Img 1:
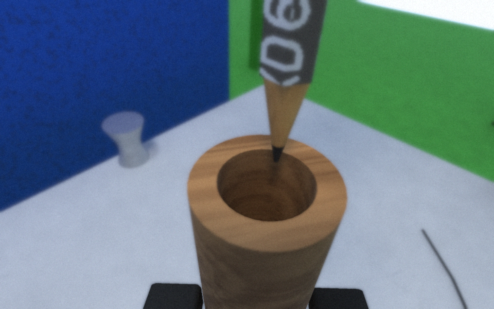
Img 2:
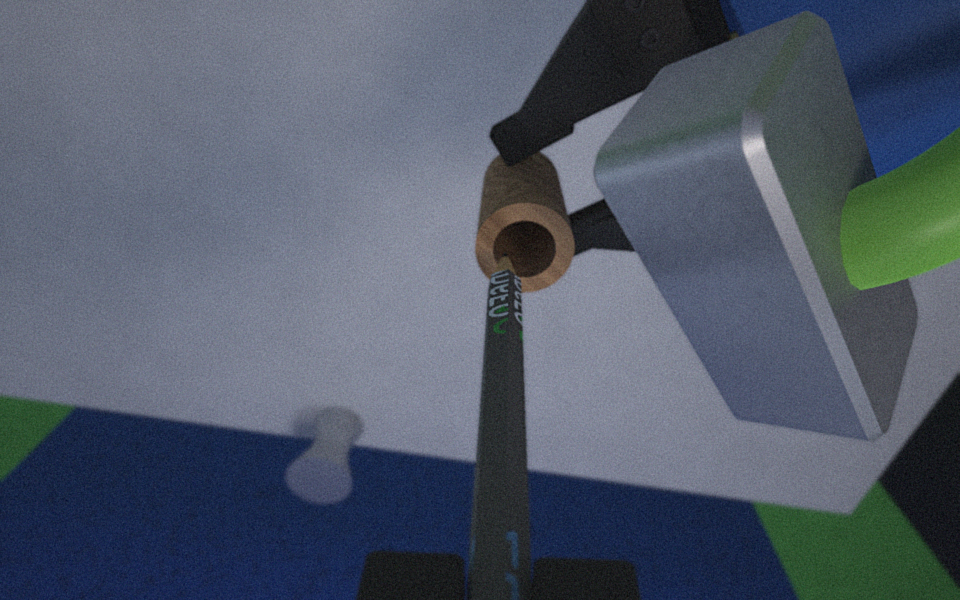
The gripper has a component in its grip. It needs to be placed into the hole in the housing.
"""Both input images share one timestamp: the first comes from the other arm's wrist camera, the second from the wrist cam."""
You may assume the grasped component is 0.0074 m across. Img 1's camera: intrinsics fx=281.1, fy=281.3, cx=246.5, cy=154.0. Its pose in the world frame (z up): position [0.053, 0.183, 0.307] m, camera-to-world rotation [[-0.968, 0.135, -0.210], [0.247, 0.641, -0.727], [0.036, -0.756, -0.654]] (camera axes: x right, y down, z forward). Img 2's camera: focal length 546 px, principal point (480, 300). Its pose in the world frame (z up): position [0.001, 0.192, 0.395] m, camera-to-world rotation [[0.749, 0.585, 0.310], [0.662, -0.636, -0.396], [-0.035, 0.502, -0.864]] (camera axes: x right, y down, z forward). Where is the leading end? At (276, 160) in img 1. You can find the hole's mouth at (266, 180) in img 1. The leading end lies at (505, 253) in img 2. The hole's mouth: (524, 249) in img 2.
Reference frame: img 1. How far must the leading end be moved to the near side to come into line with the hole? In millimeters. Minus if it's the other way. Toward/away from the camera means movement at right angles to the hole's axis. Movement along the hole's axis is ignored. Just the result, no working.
4.5
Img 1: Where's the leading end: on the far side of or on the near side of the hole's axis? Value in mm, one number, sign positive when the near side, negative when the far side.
-4.5
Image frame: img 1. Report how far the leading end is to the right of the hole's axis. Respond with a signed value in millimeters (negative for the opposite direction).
1.1
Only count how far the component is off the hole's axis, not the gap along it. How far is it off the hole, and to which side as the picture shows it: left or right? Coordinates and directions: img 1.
1.1 mm to the right
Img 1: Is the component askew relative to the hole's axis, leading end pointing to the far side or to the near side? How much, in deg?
Near side, 0.1°
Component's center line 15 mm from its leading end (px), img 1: (287, 71)
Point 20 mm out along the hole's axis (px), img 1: (281, 43)
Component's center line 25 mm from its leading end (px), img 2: (503, 309)
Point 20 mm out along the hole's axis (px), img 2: (526, 292)
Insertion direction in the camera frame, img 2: [0.05, -0.51, 0.86]
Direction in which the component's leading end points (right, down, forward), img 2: [0.05, -0.51, 0.86]
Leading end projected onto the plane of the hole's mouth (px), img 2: (505, 253)
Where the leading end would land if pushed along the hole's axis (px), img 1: (276, 161)
